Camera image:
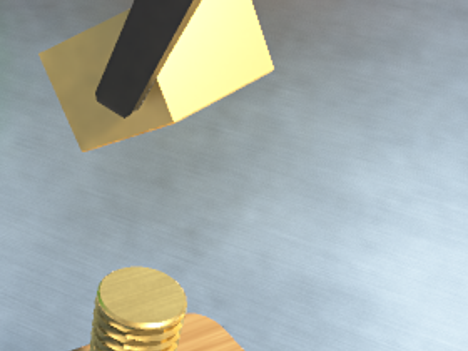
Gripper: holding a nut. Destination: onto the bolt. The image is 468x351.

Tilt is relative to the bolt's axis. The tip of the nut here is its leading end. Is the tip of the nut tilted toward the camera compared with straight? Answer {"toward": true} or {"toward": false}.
{"toward": true}
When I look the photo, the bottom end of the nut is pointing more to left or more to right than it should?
right
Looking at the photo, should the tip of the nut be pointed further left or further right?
It should be pointed further left.
